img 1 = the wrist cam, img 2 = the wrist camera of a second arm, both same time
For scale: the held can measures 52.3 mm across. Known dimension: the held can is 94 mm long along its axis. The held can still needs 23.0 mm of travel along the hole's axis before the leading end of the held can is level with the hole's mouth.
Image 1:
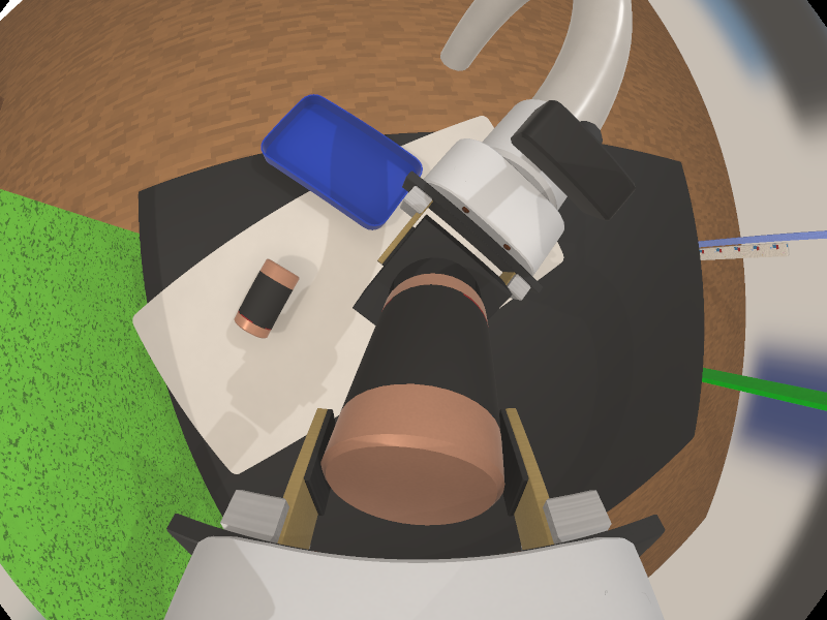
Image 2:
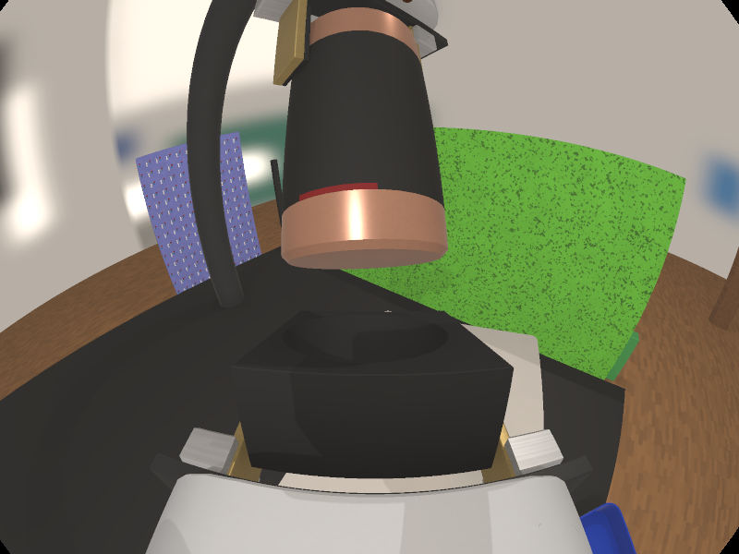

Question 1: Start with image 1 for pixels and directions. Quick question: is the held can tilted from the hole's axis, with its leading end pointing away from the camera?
No

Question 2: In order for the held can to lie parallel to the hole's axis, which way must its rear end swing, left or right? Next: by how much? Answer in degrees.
Right, 3°

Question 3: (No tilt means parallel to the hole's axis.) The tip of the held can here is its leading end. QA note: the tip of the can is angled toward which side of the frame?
Right
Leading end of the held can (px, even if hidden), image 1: (434, 319)
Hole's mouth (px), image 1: (434, 303)
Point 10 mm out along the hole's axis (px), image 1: (434, 310)
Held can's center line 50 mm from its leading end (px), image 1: (425, 389)
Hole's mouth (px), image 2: (365, 332)
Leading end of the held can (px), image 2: (365, 261)
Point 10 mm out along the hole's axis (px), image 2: (365, 302)
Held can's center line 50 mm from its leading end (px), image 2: (359, 126)
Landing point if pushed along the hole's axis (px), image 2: (365, 332)
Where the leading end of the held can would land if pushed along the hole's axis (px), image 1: (434, 303)
